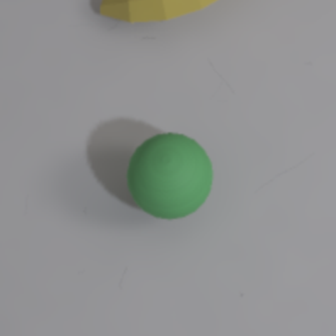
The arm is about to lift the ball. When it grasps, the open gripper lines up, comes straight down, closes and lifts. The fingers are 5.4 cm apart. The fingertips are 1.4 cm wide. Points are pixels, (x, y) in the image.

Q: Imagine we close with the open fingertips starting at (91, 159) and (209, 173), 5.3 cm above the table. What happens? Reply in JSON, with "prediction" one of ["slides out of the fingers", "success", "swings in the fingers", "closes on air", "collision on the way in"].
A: {"prediction": "closes on air"}
